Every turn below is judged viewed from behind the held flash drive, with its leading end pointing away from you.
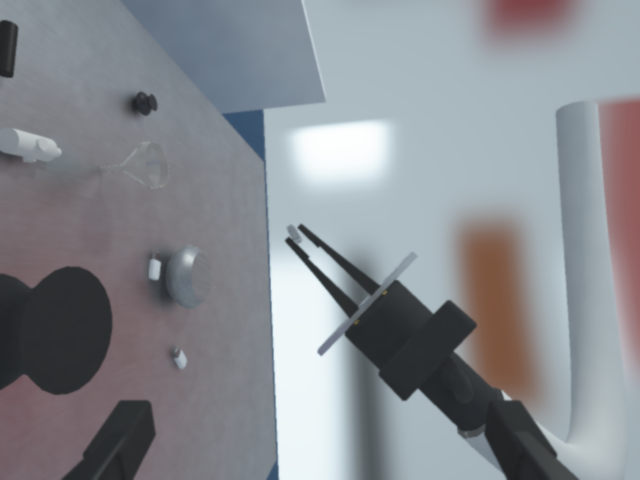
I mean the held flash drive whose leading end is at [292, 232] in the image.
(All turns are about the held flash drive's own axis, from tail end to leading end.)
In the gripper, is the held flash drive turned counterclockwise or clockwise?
Counterclockwise

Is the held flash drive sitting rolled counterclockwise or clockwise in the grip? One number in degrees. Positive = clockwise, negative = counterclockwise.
-16
